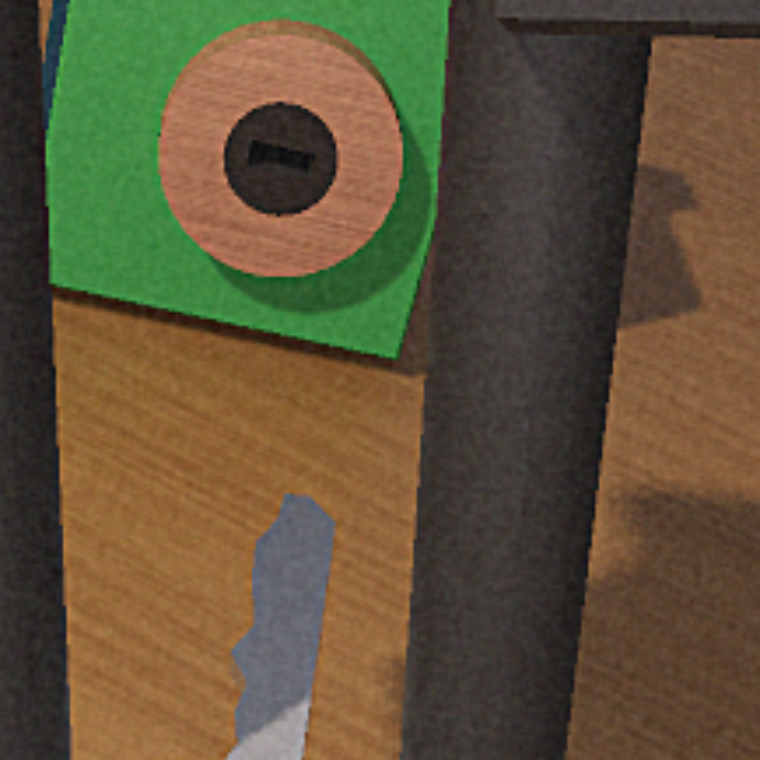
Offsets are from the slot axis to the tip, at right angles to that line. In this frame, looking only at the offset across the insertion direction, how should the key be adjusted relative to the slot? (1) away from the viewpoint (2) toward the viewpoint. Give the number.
1
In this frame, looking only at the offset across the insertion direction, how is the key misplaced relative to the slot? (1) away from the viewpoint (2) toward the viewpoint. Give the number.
2
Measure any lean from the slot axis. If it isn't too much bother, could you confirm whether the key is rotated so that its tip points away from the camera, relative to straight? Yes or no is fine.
No
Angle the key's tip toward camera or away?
away
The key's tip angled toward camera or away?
toward
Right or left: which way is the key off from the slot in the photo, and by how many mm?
Right, 1.0 mm
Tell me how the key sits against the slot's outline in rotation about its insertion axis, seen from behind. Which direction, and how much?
Counterclockwise, 12 degrees
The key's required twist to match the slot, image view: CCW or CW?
CW
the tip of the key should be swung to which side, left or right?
left
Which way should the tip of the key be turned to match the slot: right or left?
Left
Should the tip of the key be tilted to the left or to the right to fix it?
The tip should be tilted to the left.
